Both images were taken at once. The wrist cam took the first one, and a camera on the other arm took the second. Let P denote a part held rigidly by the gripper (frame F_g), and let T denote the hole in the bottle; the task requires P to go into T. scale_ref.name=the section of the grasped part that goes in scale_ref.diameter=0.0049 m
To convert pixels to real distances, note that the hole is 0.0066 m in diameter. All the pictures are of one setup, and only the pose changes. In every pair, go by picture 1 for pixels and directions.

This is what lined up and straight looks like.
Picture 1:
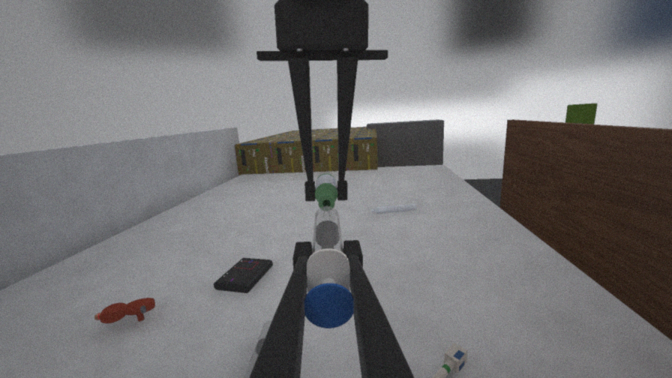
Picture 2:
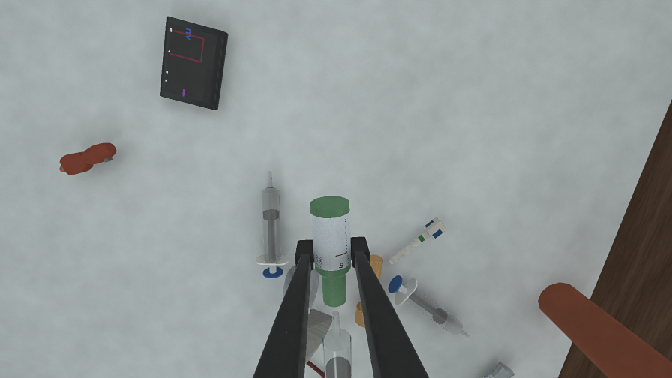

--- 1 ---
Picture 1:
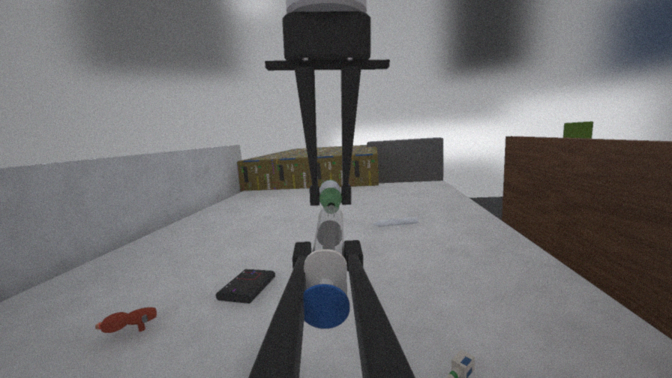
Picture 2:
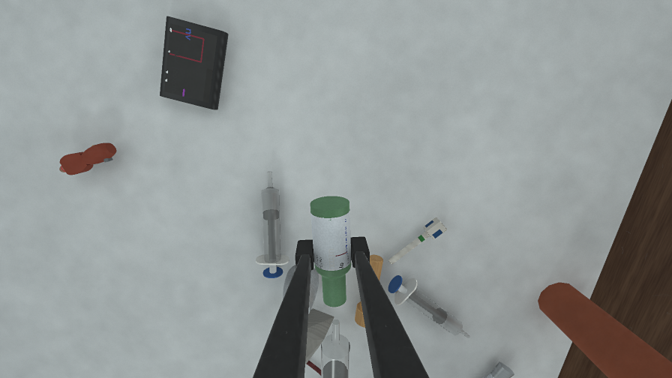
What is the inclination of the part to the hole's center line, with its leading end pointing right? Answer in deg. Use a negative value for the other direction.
3
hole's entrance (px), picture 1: (331, 206)
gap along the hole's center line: 13.2 mm

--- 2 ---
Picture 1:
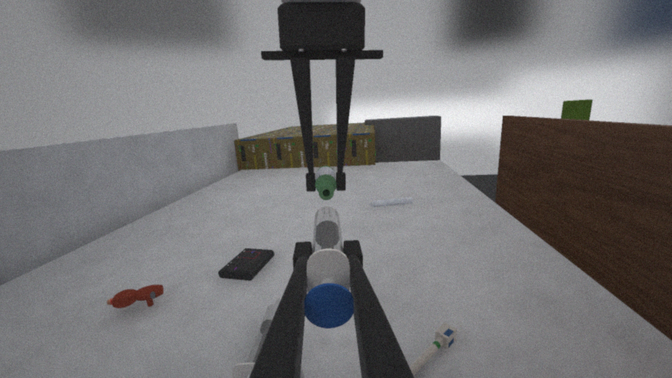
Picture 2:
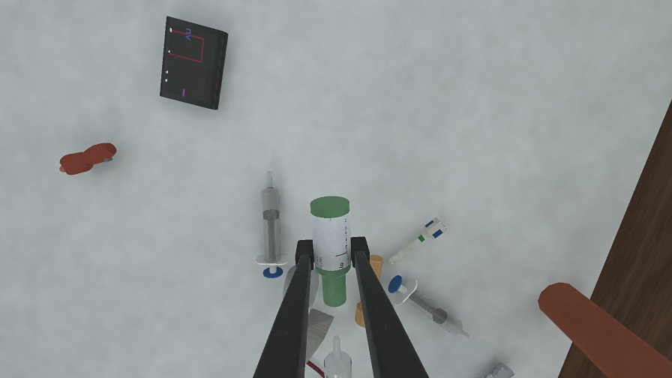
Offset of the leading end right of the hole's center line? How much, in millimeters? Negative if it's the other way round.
-0.2
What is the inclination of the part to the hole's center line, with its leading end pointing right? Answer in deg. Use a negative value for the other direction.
0
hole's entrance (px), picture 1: (326, 193)
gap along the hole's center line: 29.8 mm
